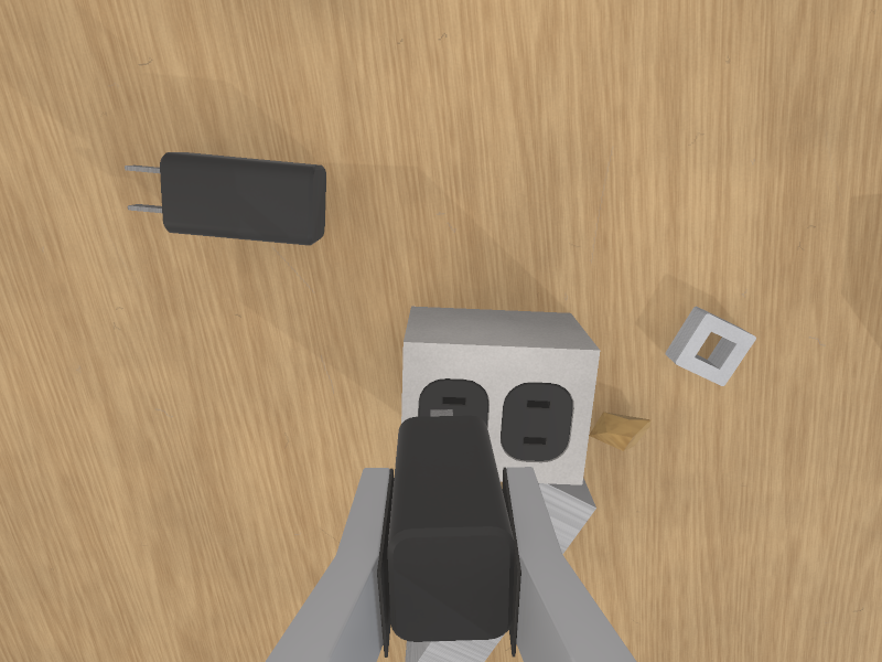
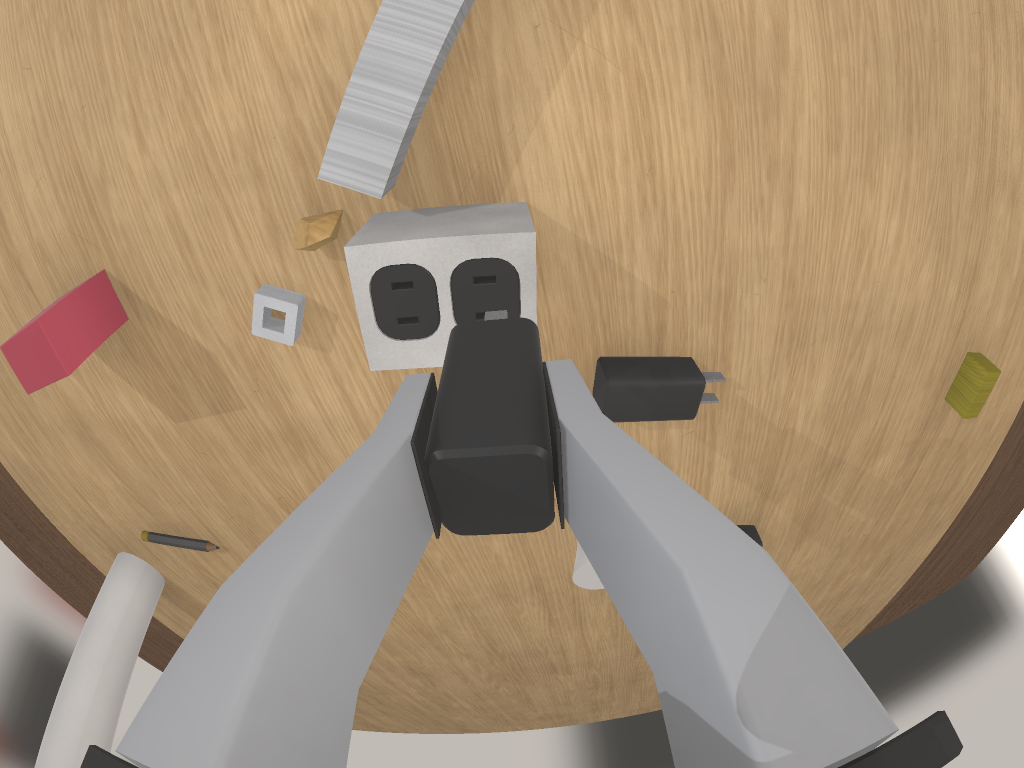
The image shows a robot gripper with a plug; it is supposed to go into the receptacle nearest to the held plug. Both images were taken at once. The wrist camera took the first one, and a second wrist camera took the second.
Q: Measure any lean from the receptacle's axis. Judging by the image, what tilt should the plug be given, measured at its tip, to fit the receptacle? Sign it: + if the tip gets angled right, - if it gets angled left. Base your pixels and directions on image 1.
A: 2.1°
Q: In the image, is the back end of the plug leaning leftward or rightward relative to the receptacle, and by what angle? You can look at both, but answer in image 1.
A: Rightward, 2.1°
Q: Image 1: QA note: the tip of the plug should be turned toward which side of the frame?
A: Right
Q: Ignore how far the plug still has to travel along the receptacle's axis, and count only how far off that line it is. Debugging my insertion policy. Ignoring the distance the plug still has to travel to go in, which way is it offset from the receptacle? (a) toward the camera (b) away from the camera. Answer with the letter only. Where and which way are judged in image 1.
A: a
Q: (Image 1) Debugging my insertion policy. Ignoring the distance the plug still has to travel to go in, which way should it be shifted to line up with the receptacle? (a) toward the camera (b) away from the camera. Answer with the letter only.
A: b
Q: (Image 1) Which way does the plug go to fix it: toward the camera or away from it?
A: Away from the camera, 4 mm.
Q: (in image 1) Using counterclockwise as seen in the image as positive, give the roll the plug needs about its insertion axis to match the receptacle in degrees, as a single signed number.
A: -3.1
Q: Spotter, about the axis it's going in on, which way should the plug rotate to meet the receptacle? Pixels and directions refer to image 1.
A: Clockwise
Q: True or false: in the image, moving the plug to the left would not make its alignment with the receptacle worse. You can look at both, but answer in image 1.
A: False
